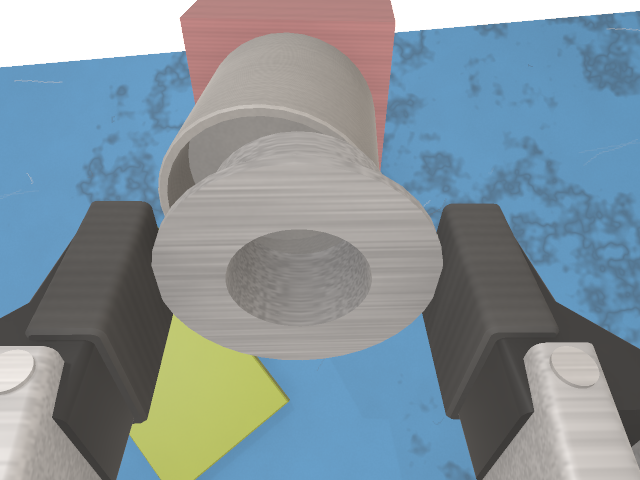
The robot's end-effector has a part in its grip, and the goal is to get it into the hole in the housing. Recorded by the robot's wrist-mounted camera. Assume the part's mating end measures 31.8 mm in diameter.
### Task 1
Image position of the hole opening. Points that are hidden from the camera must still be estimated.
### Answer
(269, 211)
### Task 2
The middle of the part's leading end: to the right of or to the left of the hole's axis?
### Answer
right
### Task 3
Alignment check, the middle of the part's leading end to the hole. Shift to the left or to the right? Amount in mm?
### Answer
left, 5 mm
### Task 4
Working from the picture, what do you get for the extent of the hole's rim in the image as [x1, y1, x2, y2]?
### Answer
[167, 116, 371, 282]
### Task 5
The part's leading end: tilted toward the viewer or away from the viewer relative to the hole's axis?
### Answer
toward
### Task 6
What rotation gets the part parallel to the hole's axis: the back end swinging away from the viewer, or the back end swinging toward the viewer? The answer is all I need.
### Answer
toward
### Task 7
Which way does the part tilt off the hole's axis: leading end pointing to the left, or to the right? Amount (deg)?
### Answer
left, 5.5 degrees
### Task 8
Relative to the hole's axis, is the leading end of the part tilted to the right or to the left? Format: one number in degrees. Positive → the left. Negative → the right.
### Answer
5.5
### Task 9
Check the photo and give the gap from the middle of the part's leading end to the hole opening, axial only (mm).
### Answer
2 mm
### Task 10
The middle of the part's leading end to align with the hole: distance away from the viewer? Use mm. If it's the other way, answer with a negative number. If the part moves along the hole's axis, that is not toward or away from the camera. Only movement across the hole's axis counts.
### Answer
3
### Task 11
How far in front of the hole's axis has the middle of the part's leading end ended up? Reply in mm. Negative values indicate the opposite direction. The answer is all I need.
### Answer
3
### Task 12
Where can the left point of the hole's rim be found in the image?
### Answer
(167, 191)
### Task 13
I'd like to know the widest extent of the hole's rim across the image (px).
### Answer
207 px
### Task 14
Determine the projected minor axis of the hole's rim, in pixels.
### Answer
162 px
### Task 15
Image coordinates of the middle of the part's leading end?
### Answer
(299, 210)
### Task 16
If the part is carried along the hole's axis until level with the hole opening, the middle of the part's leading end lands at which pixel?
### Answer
(300, 204)
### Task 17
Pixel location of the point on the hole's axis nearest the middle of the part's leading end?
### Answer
(268, 217)
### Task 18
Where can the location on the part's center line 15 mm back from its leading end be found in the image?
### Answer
(299, 273)
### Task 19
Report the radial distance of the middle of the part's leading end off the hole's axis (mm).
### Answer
6 mm
